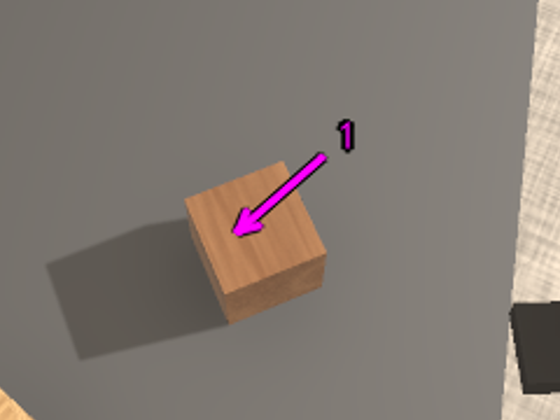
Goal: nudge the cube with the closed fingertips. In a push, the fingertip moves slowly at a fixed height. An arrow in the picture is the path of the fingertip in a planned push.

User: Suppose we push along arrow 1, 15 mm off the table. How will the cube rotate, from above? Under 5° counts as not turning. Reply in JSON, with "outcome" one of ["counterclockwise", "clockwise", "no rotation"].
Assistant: {"outcome": "counterclockwise"}
